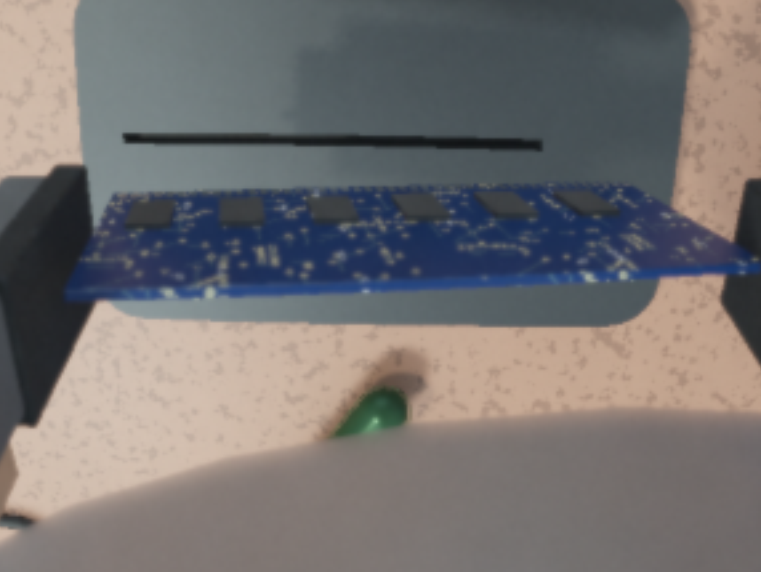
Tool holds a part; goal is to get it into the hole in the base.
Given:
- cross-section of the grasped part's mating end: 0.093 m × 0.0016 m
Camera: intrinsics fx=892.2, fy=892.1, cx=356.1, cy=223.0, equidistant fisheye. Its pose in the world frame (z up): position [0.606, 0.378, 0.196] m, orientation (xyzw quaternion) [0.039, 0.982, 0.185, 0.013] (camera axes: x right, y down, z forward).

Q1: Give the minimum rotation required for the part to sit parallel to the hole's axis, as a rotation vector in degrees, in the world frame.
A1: [-5, 9, 0]
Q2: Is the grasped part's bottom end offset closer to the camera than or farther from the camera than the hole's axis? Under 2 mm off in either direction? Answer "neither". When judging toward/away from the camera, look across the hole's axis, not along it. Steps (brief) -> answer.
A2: Leading end at (380, 190), hole at (331, 140)
Gap along the axis ≈ 41.0 mm
Pushed straight in, it lands at (377, 128)
Its miss has a component of 14.0 px closer to the camera
Scale that way ≈ 4.38 px/mm
Offset = 14.0 / 4.38 = 3.2 mm
So: Closer
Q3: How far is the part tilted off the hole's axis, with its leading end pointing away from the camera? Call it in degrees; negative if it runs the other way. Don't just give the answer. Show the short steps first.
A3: Leading end at (380, 190)
30 mm back along its center line: (415, 239)
If it were straight, that would be at (383, 259)
The difference has a component of 19.9 px closer to the camera
At about 6.41 px/mm, that's 19.9 / 6.41 = 3.1 mm
Its tail end leans asin(3.1 / 30) = 6° that way, so its leading end points farther from the camera
So: 6
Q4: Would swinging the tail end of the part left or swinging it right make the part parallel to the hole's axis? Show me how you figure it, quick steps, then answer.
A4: Leading end at (380, 190)
30 mm back along its center line: (415, 239)
If it were straight, that would be at (383, 259)
The difference has a component of 30.1 px right
At about 6.95 px/mm, that's 30.1 / 6.95 = 4.3 mm
Its tail end leans asin(4.3 / 30) = 8° that way, so its leading end points left
So: Left
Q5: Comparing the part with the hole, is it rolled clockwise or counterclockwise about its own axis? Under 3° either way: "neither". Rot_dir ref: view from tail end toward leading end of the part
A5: neither
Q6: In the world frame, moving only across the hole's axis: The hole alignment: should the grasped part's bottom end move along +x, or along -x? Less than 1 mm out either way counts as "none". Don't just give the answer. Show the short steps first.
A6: Move right ≈ -10.1 mm, along [-0.99, 0.13, 0.00]
Move farther from the camera ≈ 3.2 mm, along [0.13, 0.99, 0.00]
x: -10.1 × -0.99 + 3.2 × 0.13 = 10.4 mm
So: +x
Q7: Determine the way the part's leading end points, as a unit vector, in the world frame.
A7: [0.16, 0.08, -0.98]
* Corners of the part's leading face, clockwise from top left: (126, 192), (613, 181), (612, 189), (127, 201)
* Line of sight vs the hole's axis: 16°
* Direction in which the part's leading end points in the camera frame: [-0.14, -0.27, 0.95]
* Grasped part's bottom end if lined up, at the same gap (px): (322, 204)
